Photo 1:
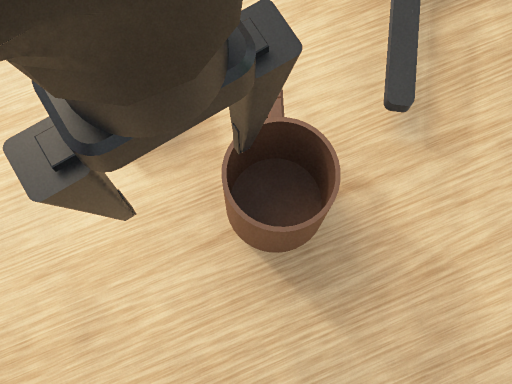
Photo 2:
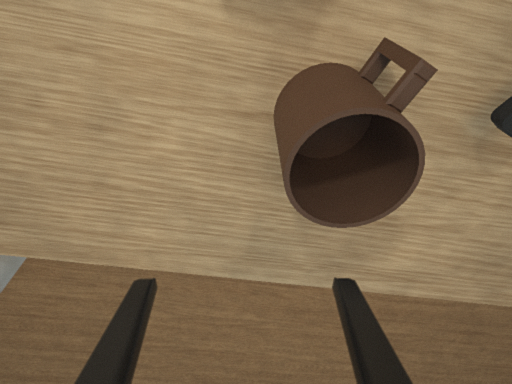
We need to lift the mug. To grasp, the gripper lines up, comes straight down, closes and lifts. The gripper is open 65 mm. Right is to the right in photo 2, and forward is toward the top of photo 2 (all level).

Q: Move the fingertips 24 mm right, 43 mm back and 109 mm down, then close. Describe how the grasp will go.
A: A finger hits the mug on the way in.
